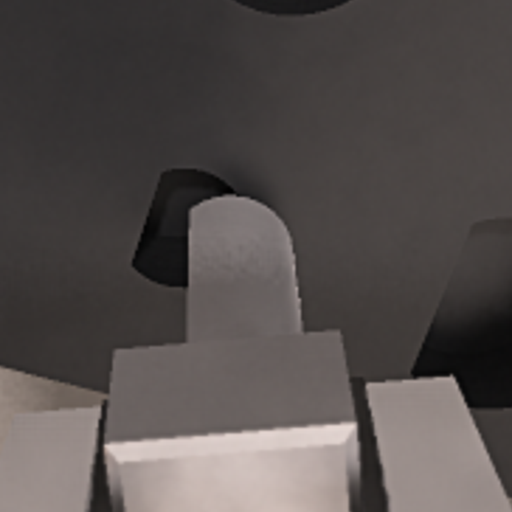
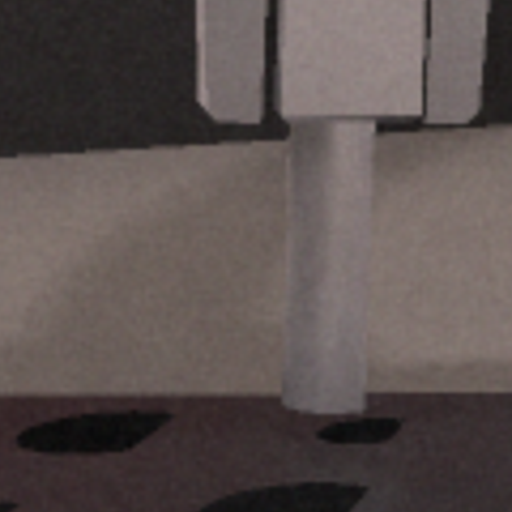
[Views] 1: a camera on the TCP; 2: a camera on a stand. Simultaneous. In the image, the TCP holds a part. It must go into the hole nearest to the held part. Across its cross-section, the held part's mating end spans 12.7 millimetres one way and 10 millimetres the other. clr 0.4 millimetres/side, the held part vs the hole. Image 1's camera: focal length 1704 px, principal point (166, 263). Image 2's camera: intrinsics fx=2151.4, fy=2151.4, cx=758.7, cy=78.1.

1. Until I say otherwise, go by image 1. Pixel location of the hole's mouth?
(182, 228)
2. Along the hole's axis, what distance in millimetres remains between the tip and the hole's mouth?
4.2 mm
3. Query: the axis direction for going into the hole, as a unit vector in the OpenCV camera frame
[-0.05, -0.41, 0.91]
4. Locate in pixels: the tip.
(230, 254)
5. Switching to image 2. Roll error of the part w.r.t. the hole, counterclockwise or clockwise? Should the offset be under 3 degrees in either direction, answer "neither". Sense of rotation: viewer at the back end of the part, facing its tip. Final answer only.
Counterclockwise
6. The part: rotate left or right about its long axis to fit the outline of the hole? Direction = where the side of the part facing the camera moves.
Left
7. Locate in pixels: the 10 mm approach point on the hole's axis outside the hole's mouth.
(365, 357)
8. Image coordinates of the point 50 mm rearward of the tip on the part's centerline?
(342, 25)
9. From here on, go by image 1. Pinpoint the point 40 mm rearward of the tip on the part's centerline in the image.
(237, 443)
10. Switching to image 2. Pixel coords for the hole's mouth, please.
(367, 431)
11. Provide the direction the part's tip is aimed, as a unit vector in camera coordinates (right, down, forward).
[-0.05, 0.99, 0.10]
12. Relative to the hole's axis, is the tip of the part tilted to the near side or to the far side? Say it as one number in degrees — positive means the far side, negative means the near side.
1
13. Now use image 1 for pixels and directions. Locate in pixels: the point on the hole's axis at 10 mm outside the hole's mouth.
(188, 268)
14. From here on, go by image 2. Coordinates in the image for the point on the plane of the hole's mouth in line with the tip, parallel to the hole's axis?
(332, 431)
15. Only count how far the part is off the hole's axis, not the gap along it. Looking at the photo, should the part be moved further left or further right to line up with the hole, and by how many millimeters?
Further right, 4.7 mm
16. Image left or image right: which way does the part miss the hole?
Image left
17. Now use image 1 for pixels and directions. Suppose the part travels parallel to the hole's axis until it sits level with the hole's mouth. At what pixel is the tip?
(227, 238)
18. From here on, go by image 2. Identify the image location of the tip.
(330, 400)
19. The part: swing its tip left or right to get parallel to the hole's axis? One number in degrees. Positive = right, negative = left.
4
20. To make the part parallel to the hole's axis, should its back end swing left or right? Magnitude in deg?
Left, 4 degrees
